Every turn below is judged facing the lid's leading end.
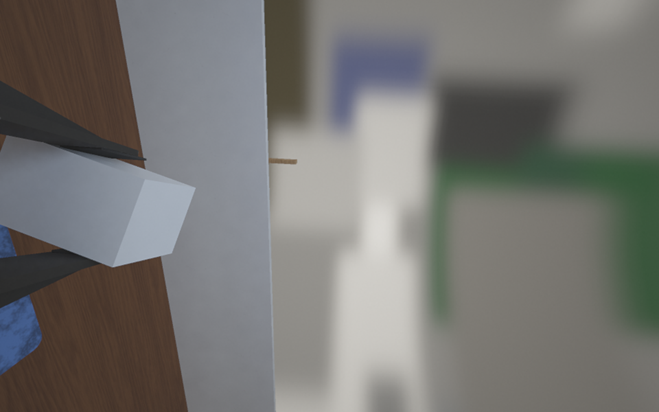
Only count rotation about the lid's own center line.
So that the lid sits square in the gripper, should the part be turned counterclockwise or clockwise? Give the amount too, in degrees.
Clockwise, 16 degrees

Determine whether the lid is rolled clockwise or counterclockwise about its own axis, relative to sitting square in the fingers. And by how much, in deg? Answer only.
Counterclockwise, 16 degrees
